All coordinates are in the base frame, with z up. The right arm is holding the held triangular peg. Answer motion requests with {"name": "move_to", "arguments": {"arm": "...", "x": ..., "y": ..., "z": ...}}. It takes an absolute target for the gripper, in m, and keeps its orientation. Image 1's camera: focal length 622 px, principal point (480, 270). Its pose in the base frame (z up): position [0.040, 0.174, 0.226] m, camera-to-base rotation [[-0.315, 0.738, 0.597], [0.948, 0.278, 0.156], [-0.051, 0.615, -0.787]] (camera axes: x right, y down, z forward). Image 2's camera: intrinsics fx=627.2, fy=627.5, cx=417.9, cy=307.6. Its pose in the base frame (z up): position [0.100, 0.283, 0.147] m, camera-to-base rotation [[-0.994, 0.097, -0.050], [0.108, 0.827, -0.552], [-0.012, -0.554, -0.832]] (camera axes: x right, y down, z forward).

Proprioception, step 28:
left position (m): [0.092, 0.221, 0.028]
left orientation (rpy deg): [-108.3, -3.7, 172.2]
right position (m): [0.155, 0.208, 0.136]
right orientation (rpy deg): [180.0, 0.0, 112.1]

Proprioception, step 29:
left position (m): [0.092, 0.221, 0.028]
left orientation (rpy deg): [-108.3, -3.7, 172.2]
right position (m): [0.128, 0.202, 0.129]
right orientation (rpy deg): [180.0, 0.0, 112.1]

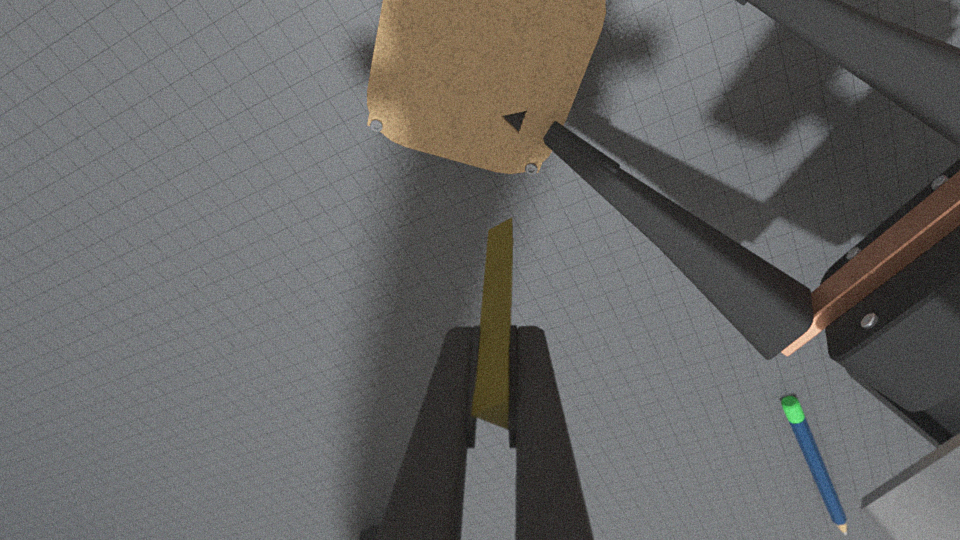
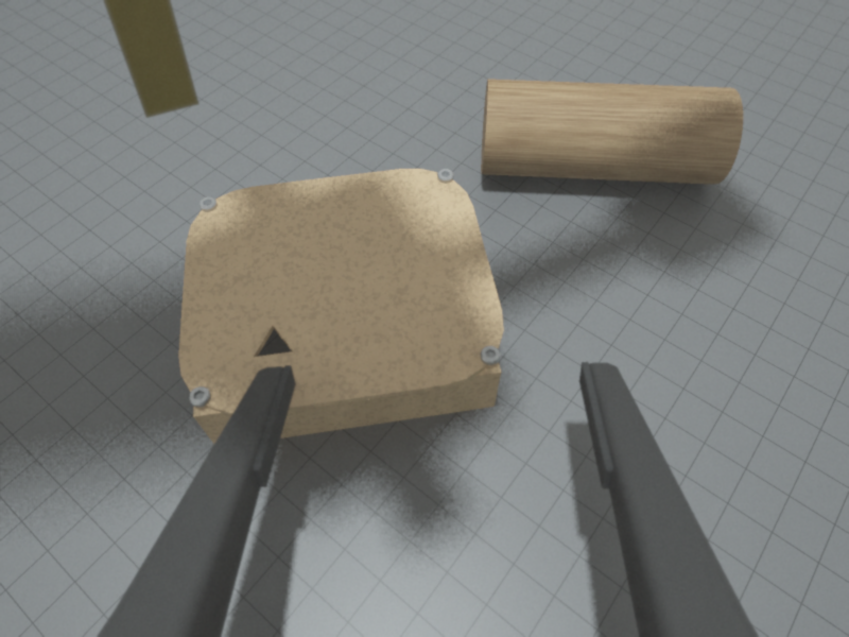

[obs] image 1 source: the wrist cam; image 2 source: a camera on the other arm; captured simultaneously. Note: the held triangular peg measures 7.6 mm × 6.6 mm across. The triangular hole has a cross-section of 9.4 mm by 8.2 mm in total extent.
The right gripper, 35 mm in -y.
{"name": "move_to", "arguments": {"arm": "right", "x": 0.128, "y": 0.167, "z": 0.129}}
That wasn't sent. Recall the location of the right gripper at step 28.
[0.155, 0.208, 0.136]
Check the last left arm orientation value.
[-108.3, -3.7, 172.2]
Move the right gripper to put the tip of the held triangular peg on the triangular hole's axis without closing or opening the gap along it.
{"name": "move_to", "arguments": {"arm": "right", "x": 0.126, "y": 0.204, "z": 0.129}}
